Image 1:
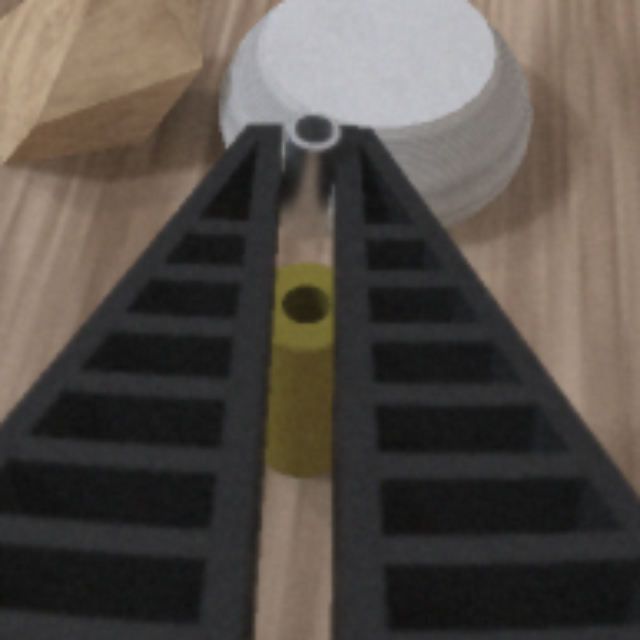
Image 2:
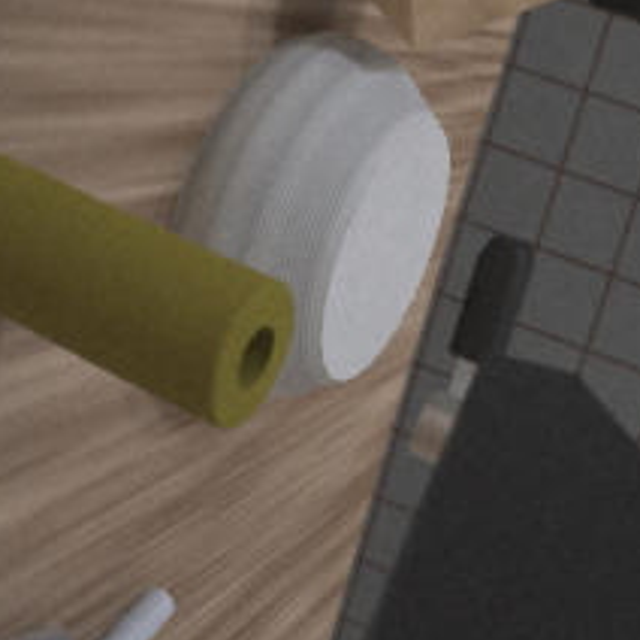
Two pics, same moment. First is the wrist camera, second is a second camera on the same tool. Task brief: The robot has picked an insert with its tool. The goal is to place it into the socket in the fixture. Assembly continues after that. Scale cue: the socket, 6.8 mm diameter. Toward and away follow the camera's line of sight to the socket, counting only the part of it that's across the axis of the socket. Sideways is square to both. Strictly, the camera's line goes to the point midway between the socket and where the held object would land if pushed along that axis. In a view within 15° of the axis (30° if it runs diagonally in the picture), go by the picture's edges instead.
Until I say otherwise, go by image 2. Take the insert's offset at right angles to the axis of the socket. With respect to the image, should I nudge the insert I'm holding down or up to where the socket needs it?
down

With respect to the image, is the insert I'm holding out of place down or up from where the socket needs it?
up

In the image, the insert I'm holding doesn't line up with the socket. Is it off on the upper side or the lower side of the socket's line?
upper
